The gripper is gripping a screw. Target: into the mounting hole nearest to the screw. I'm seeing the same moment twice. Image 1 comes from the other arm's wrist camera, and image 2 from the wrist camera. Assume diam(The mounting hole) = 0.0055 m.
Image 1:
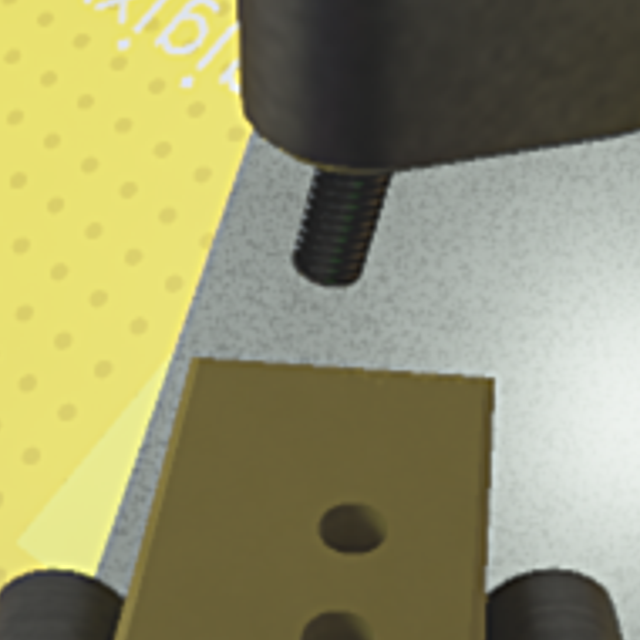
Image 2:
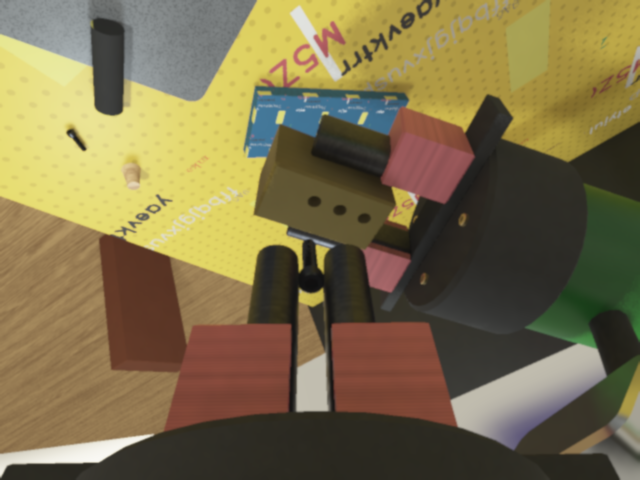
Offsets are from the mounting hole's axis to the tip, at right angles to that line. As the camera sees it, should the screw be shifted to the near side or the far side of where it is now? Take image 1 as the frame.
the near side
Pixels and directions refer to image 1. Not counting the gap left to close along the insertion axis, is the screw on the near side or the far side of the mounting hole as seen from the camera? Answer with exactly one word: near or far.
far
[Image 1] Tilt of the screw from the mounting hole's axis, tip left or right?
Left
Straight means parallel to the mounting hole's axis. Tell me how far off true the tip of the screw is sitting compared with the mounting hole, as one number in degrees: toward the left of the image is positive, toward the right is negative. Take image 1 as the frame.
14°
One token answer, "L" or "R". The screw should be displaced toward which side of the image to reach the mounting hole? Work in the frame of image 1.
R
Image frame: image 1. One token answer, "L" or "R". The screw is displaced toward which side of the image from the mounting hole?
L
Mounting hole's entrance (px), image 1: [352, 528]
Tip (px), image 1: [326, 267]
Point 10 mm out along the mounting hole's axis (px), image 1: [354, 435]
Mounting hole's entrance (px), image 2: [314, 201]
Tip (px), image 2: [308, 244]
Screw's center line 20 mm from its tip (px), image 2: [310, 275]
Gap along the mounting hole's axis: 23.6 mm
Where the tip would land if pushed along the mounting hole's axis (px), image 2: [308, 204]
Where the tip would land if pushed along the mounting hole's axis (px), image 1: [327, 512]
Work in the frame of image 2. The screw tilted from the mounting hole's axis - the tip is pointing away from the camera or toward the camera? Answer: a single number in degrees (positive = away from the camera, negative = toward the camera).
14
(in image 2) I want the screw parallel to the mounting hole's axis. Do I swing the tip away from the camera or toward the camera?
Toward
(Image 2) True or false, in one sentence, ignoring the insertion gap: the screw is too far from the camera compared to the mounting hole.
True, it is too far from the camera.
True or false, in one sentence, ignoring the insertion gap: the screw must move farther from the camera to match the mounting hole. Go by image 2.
False, it must not move farther from the camera.
